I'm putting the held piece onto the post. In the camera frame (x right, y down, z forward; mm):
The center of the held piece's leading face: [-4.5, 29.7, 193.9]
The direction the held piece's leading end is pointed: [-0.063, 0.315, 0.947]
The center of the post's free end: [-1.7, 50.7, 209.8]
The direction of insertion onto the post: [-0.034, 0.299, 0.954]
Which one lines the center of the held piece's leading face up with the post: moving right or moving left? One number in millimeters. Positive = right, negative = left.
4
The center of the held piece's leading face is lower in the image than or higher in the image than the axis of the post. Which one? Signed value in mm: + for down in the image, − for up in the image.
-15
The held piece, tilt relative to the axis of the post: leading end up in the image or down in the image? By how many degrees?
1 degree down
